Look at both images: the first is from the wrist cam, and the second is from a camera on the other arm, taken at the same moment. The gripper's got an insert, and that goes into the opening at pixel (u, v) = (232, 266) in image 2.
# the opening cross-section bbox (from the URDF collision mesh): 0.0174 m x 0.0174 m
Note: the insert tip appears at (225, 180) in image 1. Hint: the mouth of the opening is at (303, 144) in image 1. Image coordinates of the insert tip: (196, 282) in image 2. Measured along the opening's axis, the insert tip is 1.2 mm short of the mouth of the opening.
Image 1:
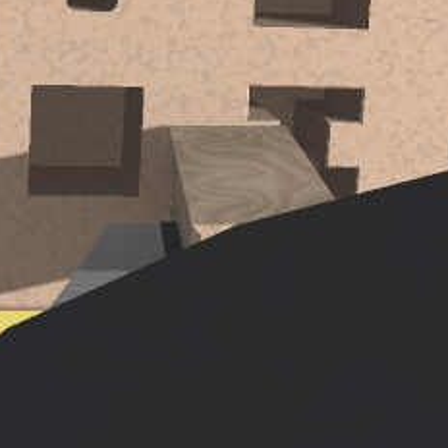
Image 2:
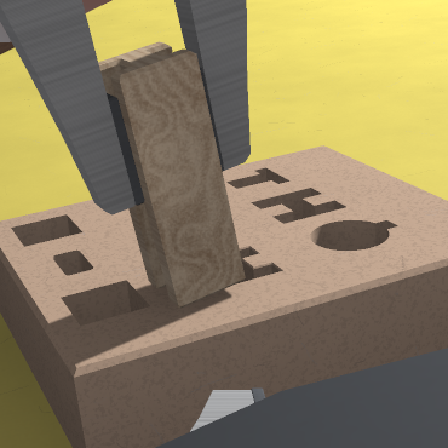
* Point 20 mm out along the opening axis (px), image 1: (344, 177)
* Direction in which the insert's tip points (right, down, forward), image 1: [0.00, -0.14, 0.99]
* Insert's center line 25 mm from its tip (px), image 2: (172, 185)
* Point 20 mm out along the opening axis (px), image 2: (226, 189)
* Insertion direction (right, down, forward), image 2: [0.10, 0.91, 0.41]
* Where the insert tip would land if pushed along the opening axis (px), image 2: (197, 287)
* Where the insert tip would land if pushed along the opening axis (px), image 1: (223, 178)

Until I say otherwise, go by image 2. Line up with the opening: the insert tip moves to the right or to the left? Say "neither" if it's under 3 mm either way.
Right

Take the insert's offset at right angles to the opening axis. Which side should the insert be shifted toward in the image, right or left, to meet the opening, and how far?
Right, 9 mm

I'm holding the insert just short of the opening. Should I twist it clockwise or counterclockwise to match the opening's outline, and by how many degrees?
Clockwise, 3 degrees.

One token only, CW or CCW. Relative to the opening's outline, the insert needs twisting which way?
CW

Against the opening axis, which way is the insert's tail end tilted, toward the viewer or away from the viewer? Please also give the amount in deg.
3 degrees toward

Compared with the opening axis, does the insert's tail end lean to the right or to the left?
Left

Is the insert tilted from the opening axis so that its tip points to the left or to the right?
Right

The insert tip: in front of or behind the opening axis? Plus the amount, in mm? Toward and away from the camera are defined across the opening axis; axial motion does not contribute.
9 mm in front

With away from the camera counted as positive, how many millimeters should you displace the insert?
9 mm
